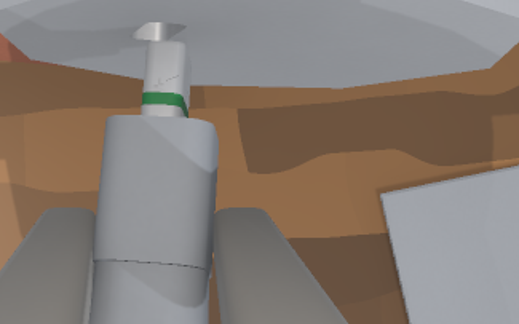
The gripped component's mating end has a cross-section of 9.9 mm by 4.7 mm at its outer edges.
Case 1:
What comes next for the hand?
Tilt the gripped component's rear end 2.4° to the right and 5.9° away from the viewer, pivoting on its tip. Roll it 23.7° clockwise, as seen from its rear end. Shift the gripped component 0.16 cm to the left and 0.05 cm toward the viewer. Then guide it straight in.

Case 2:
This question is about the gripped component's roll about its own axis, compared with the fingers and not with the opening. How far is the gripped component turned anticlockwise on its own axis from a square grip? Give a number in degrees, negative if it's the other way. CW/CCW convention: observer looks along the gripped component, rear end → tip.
7.0

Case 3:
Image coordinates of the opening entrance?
[157, 31]

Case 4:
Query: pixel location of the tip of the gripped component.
[170, 53]

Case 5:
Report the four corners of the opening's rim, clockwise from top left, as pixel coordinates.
[127, 37], [149, 21], [190, 25], [164, 41]

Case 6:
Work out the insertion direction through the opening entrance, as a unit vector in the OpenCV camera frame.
[0.04, -0.95, 0.30]

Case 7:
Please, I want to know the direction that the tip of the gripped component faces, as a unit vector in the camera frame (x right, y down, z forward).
[0.08, -0.92, 0.39]

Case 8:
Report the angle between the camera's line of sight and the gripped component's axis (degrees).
72.7°

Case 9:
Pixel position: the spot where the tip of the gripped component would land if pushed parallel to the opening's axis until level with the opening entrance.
[170, 33]
